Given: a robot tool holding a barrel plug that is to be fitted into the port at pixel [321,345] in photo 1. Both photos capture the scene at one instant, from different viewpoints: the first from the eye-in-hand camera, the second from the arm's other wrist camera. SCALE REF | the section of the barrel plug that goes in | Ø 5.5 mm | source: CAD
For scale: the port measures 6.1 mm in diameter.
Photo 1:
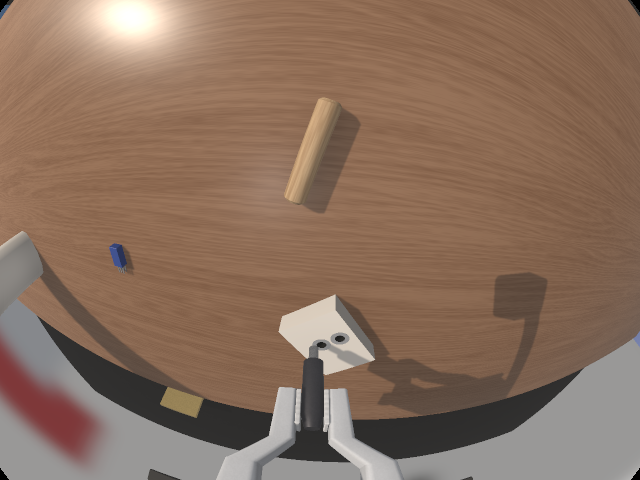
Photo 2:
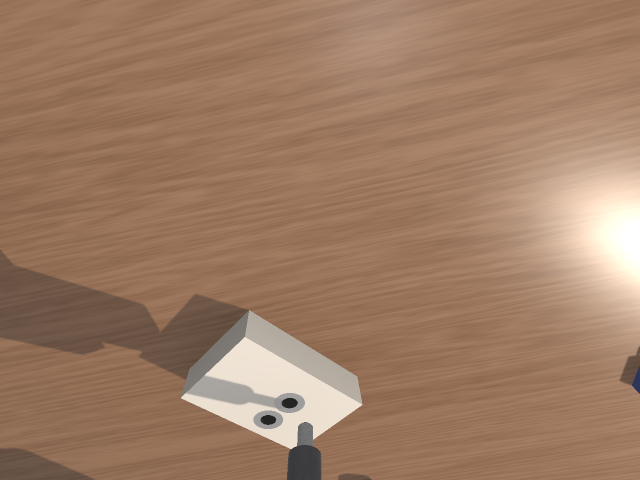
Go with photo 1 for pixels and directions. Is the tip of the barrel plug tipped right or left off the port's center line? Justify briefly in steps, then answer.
Tip at (313, 347)
30 mm back along its center line: (312, 393)
If it were straight, that would be at (310, 392)
The difference has a component of 2.6 px right
At about 2.0 px/mm, that's 2.6 / 2.0 = 1.3 mm
Its rear end leans asin(1.3 / 30) = 2° that way, so its tip points left
=> Left
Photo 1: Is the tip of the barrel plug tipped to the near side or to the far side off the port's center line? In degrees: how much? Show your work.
Tip at (313, 347)
30 mm back along its center line: (312, 393)
If it were straight, that would be at (310, 392)
The difference has a component of 0.9 px to the far side
At about 0.85 px/mm, that's 0.9 / 0.85 = 1.1 mm
Its rear end leans asin(1.1 / 30) = 2° that way, so its tip points to the near side
=> Near side, 2°
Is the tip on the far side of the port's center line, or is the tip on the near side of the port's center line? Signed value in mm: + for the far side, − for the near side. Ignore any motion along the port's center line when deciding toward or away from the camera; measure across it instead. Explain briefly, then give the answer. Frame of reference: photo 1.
Photo 1: tip at (313, 347), port at (321, 345)
Photo 2: tip at (305, 425), port at (289, 403)
Let g be the gap along the axis, d the offset away from photo 1's camera, and s the offset to the right in photo 1
s ≈ -4.5 mm
In photo 1 it looks 1.5 mm out along the axis: 0.79 g + 0.62 d + 0.01 s = 1.5
In photo 2 it looks 7.6 mm out along the axis: 0.8 g - 0.57 d + 0.17 s = 7.6
Solving: g = 6.4 mm, d = -5.7 mm
=> -5.7
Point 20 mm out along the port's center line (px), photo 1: (320, 371)
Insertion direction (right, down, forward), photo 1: [0.04, -0.46, 0.89]
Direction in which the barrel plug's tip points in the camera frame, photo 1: [0.00, -0.49, 0.87]
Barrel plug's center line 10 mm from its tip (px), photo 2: (304, 452)
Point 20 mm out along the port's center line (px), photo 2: (289, 456)
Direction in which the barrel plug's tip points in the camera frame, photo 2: [0.00, -0.49, 0.87]
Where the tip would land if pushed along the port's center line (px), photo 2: (305, 409)
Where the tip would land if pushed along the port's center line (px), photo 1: (314, 338)
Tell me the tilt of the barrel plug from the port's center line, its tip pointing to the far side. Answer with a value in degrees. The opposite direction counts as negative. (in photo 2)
+1
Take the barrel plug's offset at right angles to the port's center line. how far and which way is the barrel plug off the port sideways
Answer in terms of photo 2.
5.8 mm right
